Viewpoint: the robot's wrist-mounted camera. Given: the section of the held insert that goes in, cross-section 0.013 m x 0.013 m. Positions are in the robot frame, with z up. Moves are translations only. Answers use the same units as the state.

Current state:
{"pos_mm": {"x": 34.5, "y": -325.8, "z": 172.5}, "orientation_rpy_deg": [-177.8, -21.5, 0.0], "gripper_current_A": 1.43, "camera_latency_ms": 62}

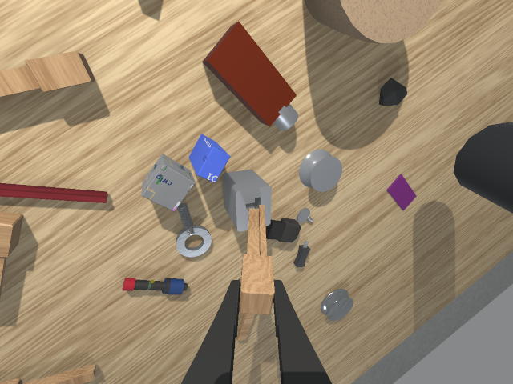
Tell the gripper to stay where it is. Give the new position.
{"x": 34.5, "y": -325.8, "z": 172.5}
